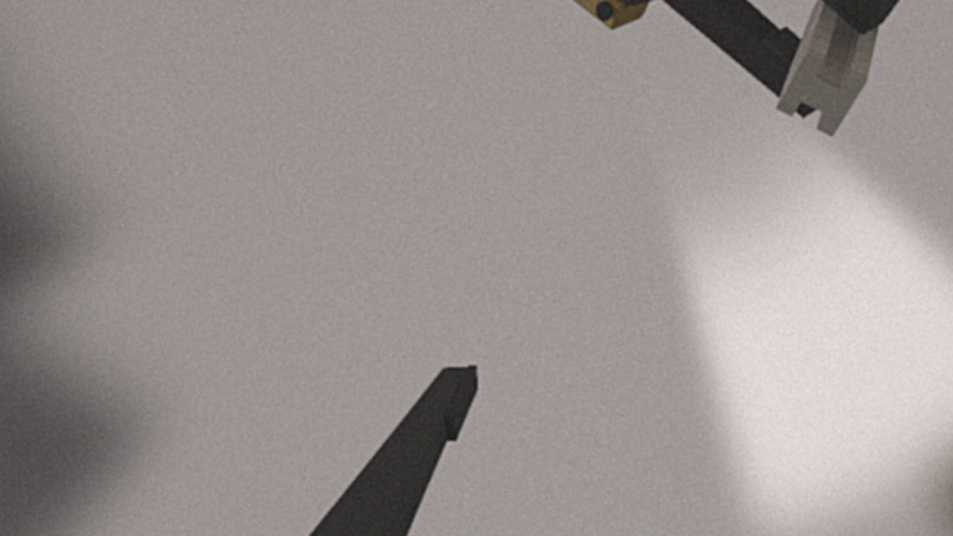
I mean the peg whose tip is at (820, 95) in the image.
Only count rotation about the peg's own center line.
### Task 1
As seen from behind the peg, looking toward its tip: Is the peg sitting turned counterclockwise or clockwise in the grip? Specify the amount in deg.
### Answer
clockwise, 5 deg
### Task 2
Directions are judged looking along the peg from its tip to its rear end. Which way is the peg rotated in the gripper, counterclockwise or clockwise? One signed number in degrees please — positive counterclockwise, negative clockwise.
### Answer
5
